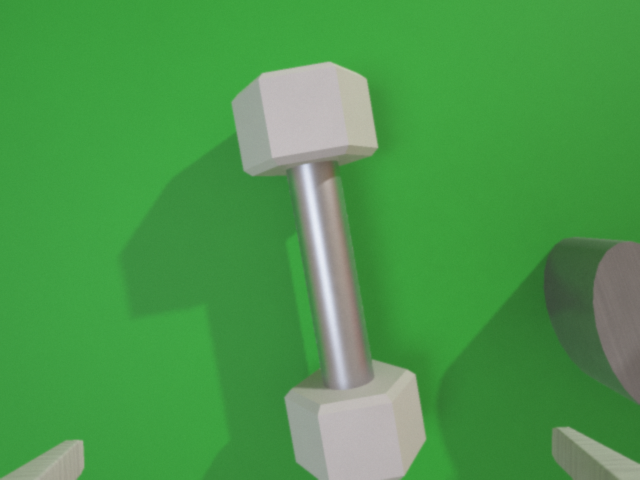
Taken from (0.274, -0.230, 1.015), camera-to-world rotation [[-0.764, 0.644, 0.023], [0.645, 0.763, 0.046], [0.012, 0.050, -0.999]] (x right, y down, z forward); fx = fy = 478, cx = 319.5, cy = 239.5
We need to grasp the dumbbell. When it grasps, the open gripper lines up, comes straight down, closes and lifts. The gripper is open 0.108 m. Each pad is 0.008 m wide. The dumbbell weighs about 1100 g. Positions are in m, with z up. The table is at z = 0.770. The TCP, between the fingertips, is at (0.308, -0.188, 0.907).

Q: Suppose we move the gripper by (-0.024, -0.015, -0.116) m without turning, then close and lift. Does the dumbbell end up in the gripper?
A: Yes

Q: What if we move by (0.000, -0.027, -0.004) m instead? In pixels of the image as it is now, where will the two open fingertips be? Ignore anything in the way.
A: (14, 358) and (471, 347)

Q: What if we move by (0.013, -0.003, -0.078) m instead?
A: (148, 371) and (423, 364)

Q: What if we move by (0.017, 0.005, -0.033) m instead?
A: (104, 448) and (465, 439)

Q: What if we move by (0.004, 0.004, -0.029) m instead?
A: (131, 425) and (501, 415)
